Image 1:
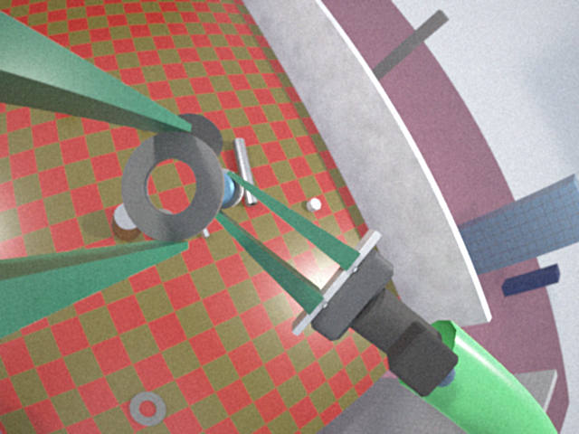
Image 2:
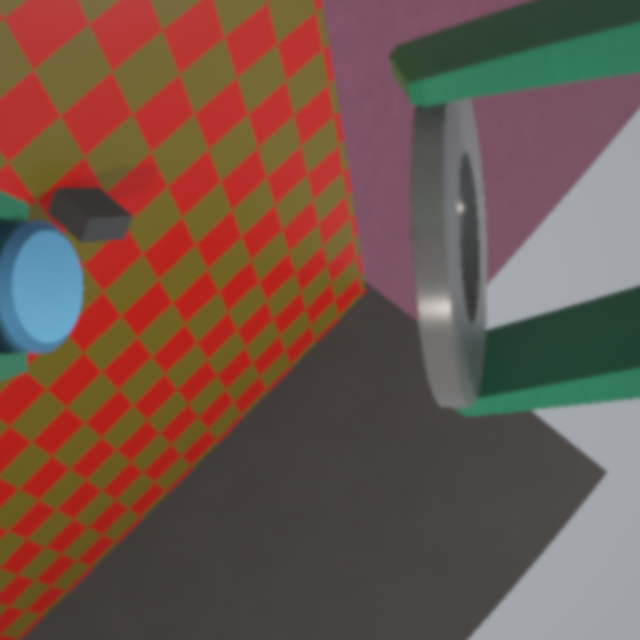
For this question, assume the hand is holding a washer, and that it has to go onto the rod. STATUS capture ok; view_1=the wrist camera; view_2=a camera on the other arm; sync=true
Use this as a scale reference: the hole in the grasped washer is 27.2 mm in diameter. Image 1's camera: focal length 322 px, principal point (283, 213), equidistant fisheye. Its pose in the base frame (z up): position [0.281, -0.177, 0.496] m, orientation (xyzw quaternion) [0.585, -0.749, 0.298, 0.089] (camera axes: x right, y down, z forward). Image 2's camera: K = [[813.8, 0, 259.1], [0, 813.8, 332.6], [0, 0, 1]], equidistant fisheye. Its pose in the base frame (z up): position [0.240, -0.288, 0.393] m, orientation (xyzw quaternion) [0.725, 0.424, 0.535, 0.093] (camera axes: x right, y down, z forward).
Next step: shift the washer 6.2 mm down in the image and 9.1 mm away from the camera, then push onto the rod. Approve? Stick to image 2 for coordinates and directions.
No. That move goes the wrong way. Tilt the washer's rear end 3° toward the camera, pivoting on its leading end. Move the washer 6.2 mm down in the image and 9.1 mm toward the camera. Then push it straight on.
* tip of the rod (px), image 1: (215, 188)
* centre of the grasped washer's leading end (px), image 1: (172, 186)
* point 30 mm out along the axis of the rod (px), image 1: (208, 187)
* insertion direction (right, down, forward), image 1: [-0.05, -0.06, 1.00]
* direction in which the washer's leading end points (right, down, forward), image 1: [-0.01, -0.04, 1.00]
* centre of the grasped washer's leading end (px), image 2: (442, 238)
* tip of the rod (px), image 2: (49, 286)
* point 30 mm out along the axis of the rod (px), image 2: (189, 282)
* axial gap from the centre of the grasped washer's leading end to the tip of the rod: 70.9 mm
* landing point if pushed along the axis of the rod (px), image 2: (77, 253)
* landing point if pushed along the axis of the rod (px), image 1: (200, 188)
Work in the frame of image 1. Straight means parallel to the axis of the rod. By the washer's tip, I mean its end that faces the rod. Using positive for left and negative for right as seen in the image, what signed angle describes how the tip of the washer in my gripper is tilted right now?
-3°
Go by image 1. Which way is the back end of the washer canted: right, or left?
It's canted left.
